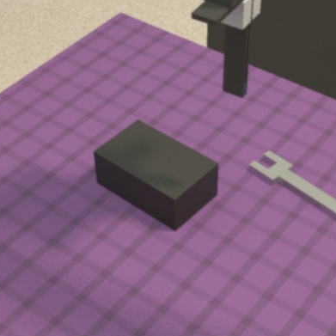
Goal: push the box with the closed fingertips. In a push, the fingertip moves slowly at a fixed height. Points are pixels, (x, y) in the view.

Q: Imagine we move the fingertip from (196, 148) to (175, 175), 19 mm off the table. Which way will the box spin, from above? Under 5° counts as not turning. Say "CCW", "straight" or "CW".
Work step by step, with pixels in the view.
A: In the view, it goes mostly down.
The center of mass is at (156, 173).
The push's line passes right of the center of mass.
Pushing down, right of the center of mass, turns it clockwise.
Answer: CW
